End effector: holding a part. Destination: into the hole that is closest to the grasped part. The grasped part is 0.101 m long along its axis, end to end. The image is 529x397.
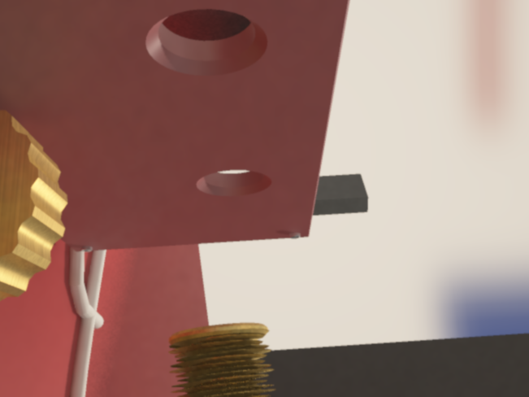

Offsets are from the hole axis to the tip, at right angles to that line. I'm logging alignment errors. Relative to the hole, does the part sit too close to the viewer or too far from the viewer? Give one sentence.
It sits too far from the viewer.

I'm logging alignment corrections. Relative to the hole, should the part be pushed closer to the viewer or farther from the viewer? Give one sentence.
It should be pushed closer to the viewer.

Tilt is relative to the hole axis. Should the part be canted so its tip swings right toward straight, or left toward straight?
Right

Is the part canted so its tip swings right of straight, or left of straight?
Left
